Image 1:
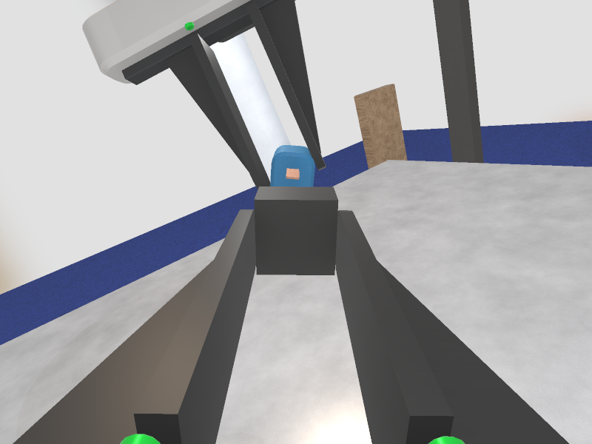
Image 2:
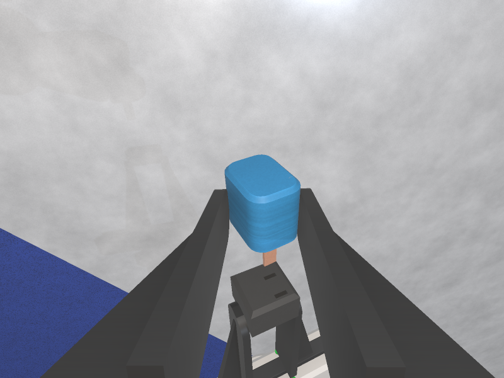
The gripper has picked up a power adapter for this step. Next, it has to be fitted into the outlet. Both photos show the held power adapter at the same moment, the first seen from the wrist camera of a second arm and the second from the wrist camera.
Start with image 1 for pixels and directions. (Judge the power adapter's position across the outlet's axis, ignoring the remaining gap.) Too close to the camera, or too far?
Too close.
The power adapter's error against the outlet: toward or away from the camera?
Toward
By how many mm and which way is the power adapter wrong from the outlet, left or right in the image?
7.6 mm left
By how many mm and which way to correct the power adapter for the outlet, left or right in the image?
7.6 mm right
